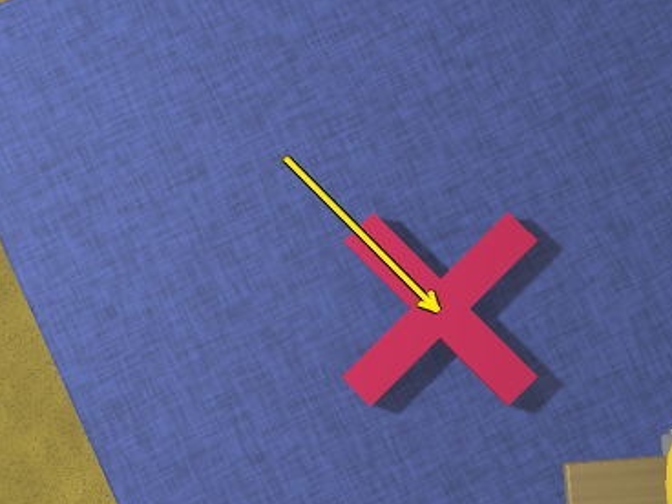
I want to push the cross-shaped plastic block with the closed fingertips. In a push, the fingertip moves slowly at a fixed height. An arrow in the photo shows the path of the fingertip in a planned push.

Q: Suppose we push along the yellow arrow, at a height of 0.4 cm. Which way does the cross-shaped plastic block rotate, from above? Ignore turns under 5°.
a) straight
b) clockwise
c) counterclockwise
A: a
